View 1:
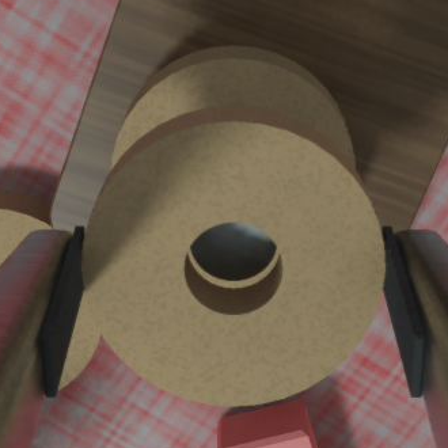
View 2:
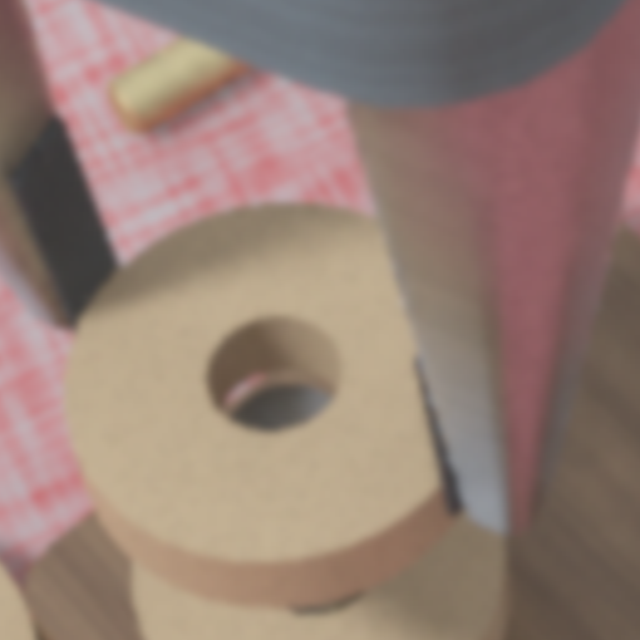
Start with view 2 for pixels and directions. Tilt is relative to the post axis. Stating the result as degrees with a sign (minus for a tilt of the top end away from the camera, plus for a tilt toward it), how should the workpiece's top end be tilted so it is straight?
+2.0°
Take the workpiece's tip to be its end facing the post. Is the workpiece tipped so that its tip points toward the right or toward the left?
Its tip points toward the left.
